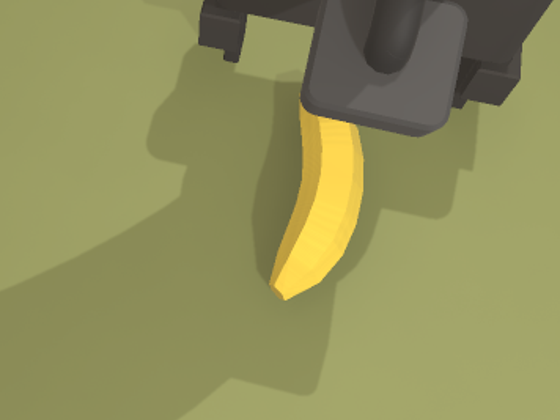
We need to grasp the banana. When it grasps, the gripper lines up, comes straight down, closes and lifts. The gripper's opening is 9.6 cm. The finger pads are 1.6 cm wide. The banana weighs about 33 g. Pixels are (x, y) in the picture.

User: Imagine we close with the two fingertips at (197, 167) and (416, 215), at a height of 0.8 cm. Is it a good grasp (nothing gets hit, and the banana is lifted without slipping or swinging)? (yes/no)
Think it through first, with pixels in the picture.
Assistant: Way in: clear.
The fingers overlap it by 1.5 cm from their tips.
Width at the pads: 2.6 cm
Once gripped, the pads press on it head-on.
Weight: about 33 g
Center of mass: (323, 185), 0.4 cm horizontally from the middle of where it's gripped
The pads can hold that.
Answer: yes
